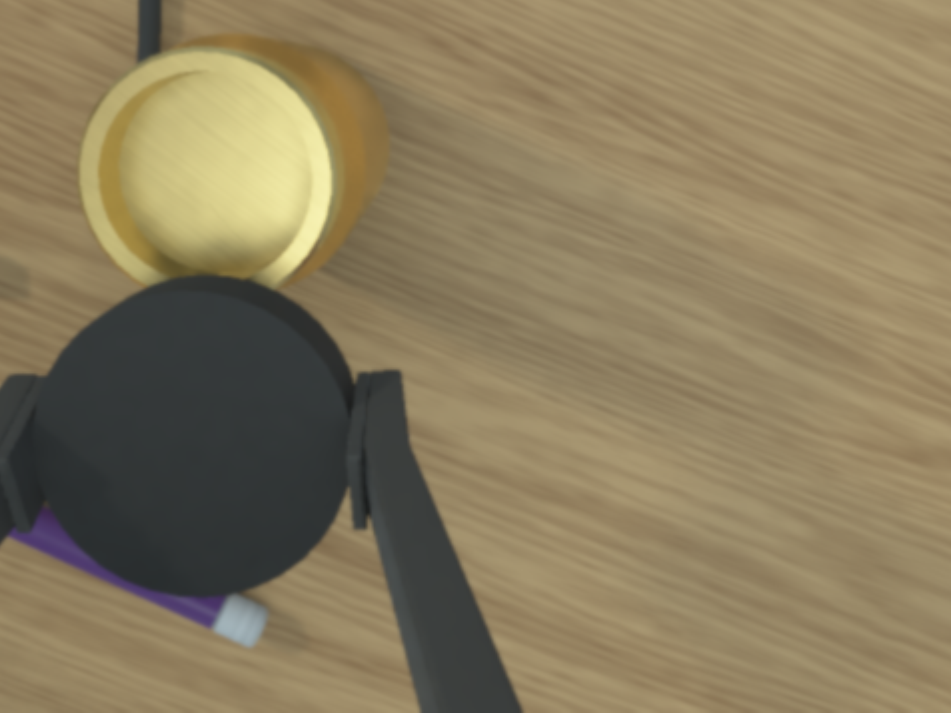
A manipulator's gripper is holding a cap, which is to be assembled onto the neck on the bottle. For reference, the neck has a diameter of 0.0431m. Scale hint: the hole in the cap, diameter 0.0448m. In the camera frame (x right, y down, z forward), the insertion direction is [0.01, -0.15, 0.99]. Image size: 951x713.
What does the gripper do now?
Shift the cap 1 mm left and 40 mm toward the top of the picture. Then slide it straight on.
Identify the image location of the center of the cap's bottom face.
[212, 419]
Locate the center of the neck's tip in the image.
[205, 179]
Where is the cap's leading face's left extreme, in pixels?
[65, 419]
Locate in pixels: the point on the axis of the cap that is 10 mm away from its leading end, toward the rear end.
[198, 440]
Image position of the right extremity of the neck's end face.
[330, 179]
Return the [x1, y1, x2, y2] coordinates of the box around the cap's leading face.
[65, 274, 360, 558]
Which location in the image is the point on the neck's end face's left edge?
[80, 179]
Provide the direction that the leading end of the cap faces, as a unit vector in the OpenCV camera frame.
[0.01, -0.15, 0.99]
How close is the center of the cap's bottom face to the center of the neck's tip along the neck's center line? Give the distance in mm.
Unclear when looking along the axis: roughly 0 to 12 mm. A side view would settle it.
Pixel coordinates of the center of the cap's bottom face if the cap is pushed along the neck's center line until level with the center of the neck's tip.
[217, 412]
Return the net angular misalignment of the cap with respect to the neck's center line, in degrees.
0°
